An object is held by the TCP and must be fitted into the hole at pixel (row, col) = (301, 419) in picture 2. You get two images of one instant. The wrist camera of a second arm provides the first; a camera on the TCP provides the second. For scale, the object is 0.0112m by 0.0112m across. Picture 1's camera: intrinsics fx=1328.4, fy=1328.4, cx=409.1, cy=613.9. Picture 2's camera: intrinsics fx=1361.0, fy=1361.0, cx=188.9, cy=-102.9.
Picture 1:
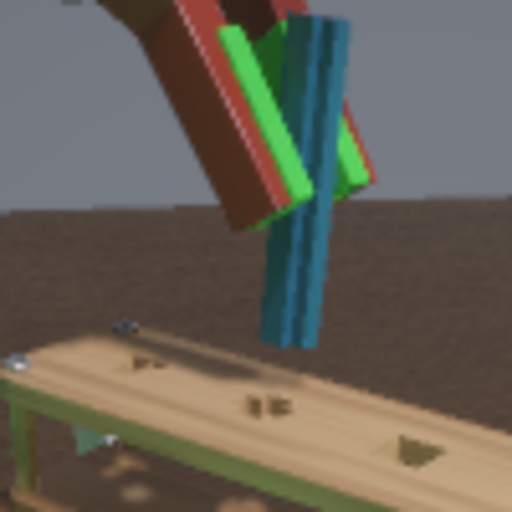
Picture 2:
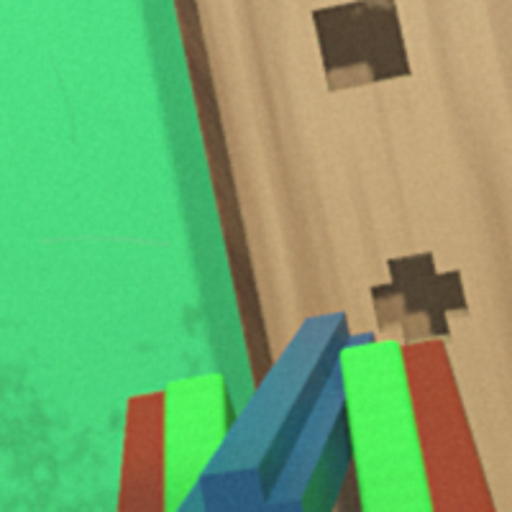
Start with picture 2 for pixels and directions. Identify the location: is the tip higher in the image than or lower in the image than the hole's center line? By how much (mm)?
Lower, 5 mm

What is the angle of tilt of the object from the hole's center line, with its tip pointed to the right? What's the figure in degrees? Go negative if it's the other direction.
6

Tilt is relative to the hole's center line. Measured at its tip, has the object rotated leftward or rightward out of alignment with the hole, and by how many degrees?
Rightward, 6°
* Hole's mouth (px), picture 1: (263, 406)
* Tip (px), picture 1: (287, 341)
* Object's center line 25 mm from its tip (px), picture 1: (299, 218)
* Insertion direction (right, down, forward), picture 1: [-0.06, 0.86, 0.50]
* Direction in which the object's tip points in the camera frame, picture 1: [-0.14, 0.90, 0.42]
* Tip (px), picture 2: (335, 358)
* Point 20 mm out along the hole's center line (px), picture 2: (427, 334)
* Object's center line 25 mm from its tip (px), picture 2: (306, 414)
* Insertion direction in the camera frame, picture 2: [0.12, 0.09, 0.99]
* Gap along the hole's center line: 10 mm
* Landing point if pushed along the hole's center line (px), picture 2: (336, 340)
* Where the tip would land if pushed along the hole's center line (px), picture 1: (287, 387)
